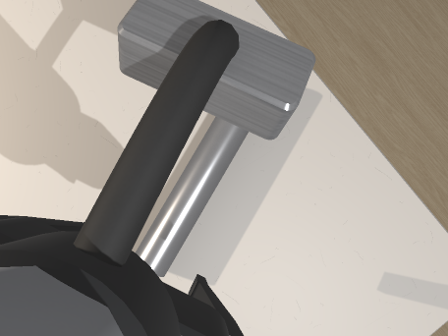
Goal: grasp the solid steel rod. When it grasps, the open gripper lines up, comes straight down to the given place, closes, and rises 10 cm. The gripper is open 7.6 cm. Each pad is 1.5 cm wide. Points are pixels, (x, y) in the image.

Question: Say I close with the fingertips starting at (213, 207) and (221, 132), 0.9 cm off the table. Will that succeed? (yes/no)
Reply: no
